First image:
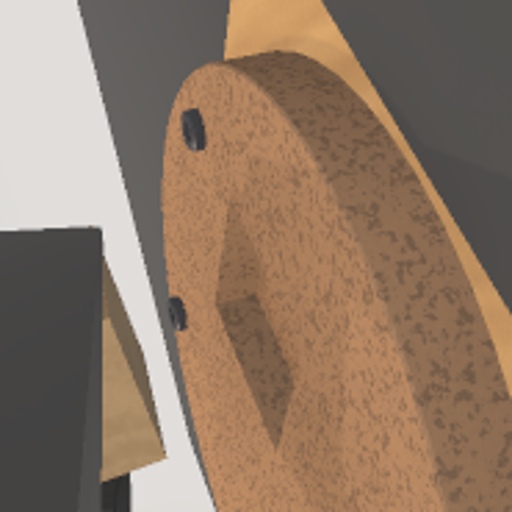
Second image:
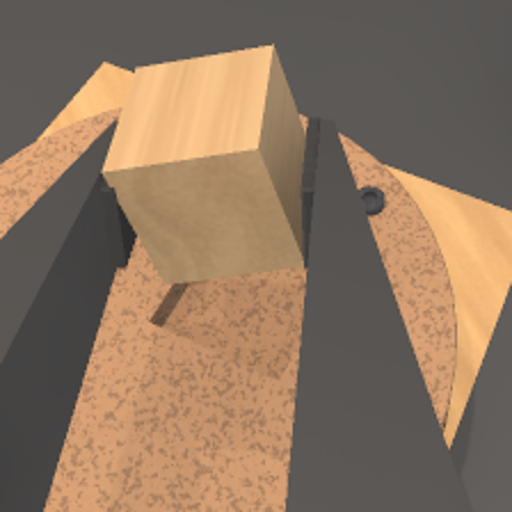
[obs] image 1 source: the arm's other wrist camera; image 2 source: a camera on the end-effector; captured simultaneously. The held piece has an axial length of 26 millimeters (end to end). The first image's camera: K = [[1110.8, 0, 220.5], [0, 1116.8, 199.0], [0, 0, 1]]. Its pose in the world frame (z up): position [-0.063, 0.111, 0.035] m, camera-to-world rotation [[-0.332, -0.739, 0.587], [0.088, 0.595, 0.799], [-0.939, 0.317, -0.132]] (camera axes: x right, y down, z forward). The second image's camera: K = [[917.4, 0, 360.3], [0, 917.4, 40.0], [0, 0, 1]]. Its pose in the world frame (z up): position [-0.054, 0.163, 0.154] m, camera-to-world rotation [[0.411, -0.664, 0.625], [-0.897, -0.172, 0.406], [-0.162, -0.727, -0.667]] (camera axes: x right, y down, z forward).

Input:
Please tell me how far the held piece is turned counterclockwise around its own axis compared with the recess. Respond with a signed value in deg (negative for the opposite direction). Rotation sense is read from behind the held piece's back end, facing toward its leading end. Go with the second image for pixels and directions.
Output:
+24.2
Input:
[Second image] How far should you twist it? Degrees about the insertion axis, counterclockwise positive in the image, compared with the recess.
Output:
-24.2
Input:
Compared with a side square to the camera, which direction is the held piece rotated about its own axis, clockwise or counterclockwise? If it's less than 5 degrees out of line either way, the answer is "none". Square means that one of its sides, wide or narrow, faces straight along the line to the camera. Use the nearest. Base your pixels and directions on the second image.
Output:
Clockwise
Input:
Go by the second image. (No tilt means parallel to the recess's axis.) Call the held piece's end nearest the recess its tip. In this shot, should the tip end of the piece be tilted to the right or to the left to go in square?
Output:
It should be tilted to the left.
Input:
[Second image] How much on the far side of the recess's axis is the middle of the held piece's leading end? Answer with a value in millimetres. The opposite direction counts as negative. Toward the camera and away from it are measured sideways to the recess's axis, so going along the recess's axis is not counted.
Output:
+4
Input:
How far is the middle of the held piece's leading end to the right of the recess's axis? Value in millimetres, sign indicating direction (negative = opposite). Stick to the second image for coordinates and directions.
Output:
+1
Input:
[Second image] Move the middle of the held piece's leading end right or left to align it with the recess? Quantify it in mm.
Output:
Left, 1 mm
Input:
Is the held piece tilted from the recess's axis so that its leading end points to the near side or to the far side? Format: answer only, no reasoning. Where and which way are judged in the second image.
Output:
Near side
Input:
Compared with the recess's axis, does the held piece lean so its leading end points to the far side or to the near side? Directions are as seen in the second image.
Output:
Near side
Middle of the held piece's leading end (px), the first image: [128, 338]
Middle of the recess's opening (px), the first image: [253, 325]
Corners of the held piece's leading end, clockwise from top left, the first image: [91, 224], [144, 354], [167, 458], [108, 317]
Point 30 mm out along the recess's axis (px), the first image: [32, 382]
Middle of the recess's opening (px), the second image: [248, 288]
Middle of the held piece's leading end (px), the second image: [243, 219]
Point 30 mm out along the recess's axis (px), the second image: [231, 192]
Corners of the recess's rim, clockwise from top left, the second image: [222, 207], [343, 256], [278, 381], [148, 321]
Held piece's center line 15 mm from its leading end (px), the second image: [215, 157]
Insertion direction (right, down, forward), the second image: [0.00, 0.69, 0.73]
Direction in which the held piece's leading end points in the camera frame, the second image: [0.22, 0.77, 0.60]
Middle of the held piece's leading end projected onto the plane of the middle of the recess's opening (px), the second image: [252, 268]
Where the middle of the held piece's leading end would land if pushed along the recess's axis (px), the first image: [242, 309]
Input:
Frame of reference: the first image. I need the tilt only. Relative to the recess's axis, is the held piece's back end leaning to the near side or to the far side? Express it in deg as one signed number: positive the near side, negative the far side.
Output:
-14.6
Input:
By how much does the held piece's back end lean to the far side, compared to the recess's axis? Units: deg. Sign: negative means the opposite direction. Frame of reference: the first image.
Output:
+14.6
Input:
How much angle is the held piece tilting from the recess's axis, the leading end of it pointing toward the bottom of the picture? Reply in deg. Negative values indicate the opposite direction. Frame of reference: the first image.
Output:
-5.4
